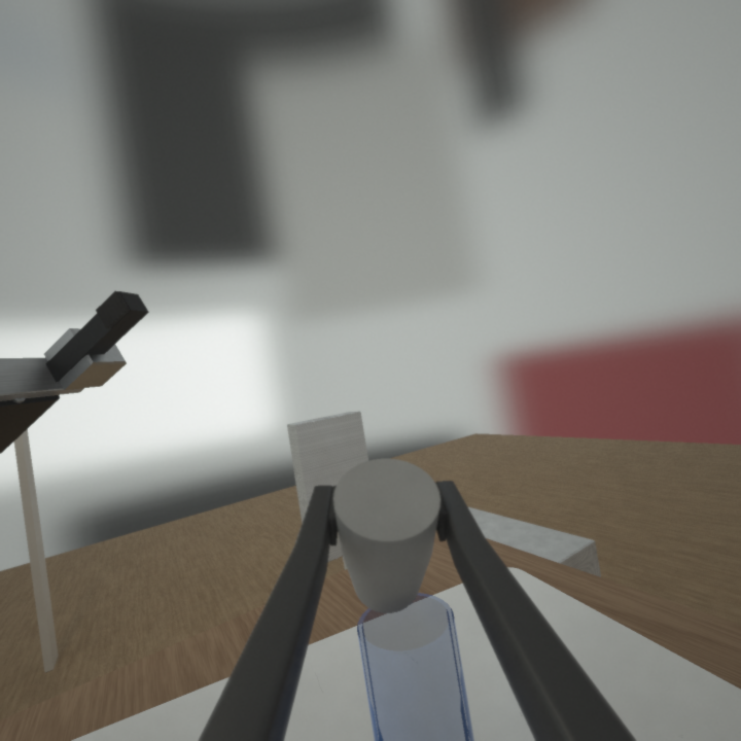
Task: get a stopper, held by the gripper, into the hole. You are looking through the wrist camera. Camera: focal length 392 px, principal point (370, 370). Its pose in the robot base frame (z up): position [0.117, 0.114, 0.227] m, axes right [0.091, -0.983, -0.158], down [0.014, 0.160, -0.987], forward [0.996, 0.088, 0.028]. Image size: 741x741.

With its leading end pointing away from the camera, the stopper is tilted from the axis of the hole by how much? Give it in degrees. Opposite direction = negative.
32
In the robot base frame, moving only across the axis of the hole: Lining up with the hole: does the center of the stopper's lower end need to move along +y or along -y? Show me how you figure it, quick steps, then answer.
Move right ≈ 4.1 mm, along [0.12, -0.99, 0.00]
Move farther from the camera ≈ -2.4 mm, along [0.99, 0.12, 0.00]
y: 4.1 × -0.99 + -2.4 × 0.12 = -4.3 mm
Answer: -y
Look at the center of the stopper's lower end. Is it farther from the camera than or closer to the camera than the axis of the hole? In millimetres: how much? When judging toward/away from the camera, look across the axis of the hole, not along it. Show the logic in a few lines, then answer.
Leading end at (386, 579), hole at (405, 620)
Gap along the axis ≈ 13.4 mm
Pushed straight in, it lands at (392, 617)
Its miss has a component of 4.2 px farther from the camera
Scale that way ≈ 1.77 px/mm
Offset = 4.2 / 1.77 = 2.4 mm
Answer: 2.4 mm farther
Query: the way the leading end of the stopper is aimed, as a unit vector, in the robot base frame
[0.51, 0.16, -0.85]
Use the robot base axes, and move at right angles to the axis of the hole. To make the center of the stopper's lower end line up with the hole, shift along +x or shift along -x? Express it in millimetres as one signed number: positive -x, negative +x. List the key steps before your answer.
Move right ≈ 4.1 mm, along [0.12, -0.99, 0.00]
Move farther from the camera ≈ -2.4 mm, along [0.99, 0.12, 0.00]
x: 4.1 × 0.12 + -2.4 × 0.99 = -1.9 mm
Answer: 1.9
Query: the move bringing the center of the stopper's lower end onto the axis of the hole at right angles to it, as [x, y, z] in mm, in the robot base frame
[-1.9, -4.3, 0.0]
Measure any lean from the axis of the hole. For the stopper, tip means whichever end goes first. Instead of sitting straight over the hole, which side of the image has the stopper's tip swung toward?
Left
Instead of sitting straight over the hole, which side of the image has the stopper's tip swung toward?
Left
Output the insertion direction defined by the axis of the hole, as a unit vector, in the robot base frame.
[0.00, 0.00, -1.00]
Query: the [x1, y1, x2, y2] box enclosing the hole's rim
[361, 595, 449, 650]
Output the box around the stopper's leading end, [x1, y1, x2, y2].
[353, 549, 420, 613]
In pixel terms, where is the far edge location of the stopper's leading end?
(384, 549)
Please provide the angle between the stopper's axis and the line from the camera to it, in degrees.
32
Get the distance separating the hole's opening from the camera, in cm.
15.9 cm
